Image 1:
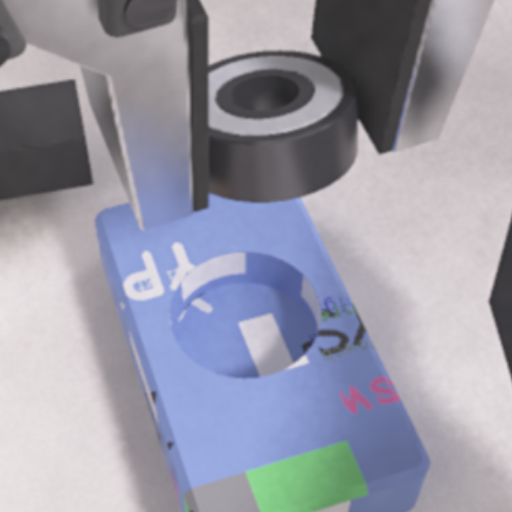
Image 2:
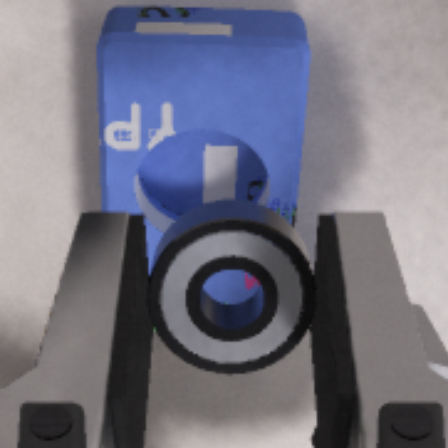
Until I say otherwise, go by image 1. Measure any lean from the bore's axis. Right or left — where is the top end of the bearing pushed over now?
It is pushed over to the left.

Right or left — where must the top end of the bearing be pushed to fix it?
It must be pushed to the right.

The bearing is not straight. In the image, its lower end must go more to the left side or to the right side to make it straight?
left

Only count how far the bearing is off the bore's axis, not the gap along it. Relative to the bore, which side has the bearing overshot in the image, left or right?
Right

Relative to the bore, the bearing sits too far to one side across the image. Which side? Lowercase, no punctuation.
right

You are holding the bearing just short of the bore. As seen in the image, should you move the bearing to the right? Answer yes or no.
No

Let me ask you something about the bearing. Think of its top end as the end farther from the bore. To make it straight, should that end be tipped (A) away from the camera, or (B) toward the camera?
B

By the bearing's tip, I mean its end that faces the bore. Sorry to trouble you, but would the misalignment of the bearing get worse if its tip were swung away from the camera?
No

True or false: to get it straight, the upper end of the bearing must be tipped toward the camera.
True

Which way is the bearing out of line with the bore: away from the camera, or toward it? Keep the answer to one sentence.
It is out of line away from the camera.
